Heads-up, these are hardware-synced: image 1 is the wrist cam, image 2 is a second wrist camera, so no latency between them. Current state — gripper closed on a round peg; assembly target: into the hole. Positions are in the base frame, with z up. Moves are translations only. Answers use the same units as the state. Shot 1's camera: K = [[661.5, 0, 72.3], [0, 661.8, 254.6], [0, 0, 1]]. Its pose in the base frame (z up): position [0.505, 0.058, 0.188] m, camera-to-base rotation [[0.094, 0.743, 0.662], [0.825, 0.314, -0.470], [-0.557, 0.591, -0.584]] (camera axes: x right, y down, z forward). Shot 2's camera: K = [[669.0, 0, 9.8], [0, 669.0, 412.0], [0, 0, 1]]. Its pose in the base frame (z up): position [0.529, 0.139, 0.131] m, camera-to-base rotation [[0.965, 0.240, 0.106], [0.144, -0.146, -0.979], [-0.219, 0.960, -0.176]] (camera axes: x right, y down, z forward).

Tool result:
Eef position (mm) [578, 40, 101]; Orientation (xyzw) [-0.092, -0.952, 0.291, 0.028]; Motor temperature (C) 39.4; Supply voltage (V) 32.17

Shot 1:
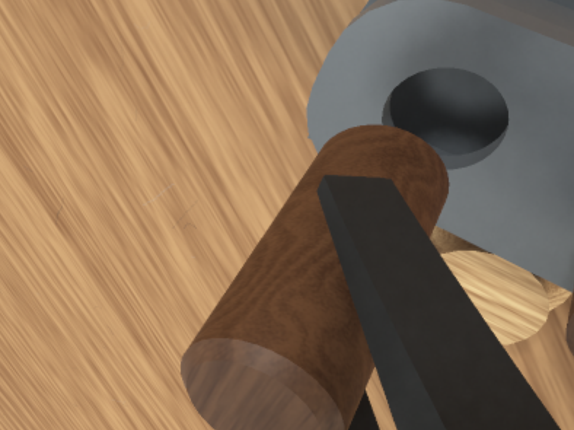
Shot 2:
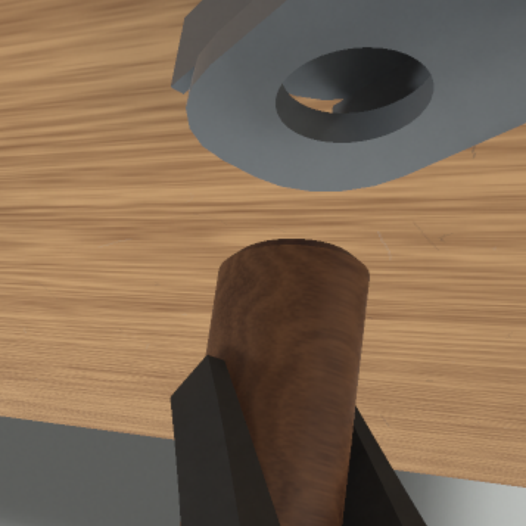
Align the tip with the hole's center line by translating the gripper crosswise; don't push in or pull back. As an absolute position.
[581, 45, 101]
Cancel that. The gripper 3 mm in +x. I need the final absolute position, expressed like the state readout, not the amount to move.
[581, 40, 101]
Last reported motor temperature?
39.4 C
